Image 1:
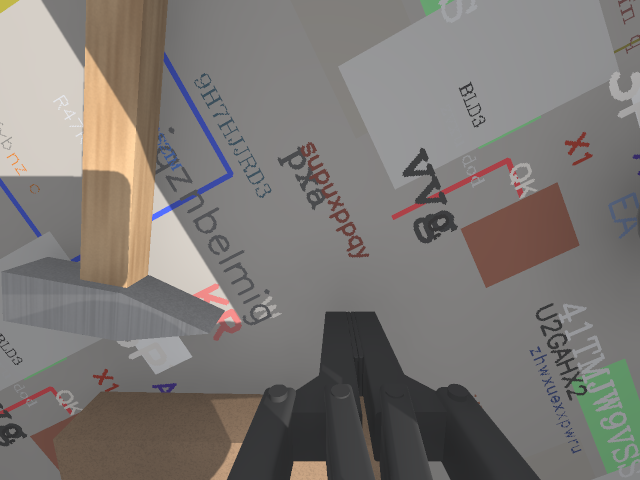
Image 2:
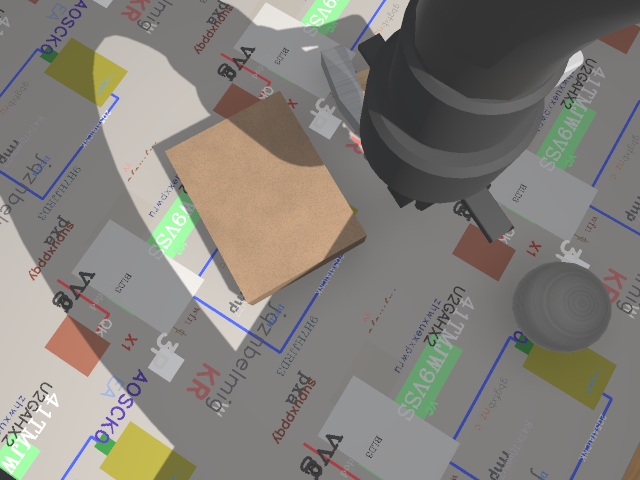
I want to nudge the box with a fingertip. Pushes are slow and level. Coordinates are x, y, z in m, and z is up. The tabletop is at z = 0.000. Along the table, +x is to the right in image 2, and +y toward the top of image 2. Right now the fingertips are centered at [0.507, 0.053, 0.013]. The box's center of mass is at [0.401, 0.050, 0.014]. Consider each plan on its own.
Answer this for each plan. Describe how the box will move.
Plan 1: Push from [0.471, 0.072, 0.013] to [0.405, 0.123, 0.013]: It slides, and turns counterclockwise by about 10° (seen from above).
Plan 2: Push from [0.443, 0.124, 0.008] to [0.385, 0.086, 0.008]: It slides, and turns counterclockwise by about 25° (seen from above).
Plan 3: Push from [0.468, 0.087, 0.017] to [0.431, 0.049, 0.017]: It slides, and turns clockwise by about 10° (seen from above).
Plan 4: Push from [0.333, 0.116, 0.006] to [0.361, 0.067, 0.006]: It slides, and turns counterclockwise by about 10° (seen from above).
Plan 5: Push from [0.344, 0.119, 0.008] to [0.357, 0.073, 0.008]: It slides, and turns counterclockwise by about 10° (seen from above).
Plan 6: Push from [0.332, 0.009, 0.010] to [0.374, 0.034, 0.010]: It slides along with almost no turn.
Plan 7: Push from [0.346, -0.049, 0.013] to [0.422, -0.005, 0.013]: It slides, and turns counterclockwise by about 25° (seen from above).
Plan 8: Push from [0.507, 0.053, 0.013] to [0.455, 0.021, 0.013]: It slides, and turns clockwise by about 15° (seen from above).
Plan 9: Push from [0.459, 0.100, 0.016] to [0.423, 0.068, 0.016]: It slides along with almost no turn.
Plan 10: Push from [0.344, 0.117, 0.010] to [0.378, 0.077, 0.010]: It slides along with almost no turn.
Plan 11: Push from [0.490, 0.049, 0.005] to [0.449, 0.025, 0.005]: It slides, and turns clockwise by about 15° (seen from above).
